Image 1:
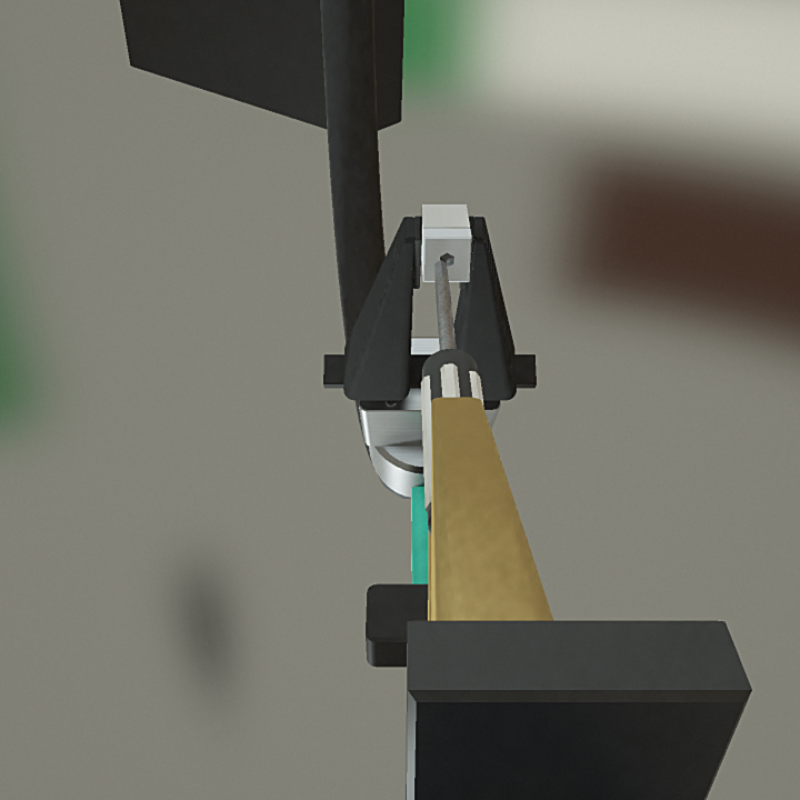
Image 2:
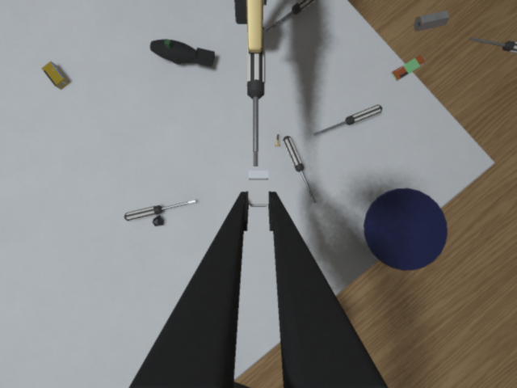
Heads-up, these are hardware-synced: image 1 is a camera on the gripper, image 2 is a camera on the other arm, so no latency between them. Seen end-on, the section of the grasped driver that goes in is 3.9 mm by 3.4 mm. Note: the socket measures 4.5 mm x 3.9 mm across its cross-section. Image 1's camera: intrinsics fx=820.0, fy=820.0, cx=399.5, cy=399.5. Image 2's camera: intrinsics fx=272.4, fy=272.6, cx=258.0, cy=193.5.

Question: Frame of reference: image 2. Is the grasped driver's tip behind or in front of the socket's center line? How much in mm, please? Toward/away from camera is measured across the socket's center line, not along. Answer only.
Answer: 0.0 mm
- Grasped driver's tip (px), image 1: [440, 266]
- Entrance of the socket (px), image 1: [446, 260]
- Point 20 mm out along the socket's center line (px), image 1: [450, 295]
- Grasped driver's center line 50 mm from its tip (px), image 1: [449, 368]
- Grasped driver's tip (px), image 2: [255, 166]
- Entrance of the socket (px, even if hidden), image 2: [258, 171]
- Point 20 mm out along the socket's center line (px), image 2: [258, 142]
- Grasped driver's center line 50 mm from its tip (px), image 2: [255, 95]
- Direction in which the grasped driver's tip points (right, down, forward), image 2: [0.00, 1.00, -0.09]
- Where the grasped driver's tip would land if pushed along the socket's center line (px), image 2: [255, 171]
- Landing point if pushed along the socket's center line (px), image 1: [440, 260]
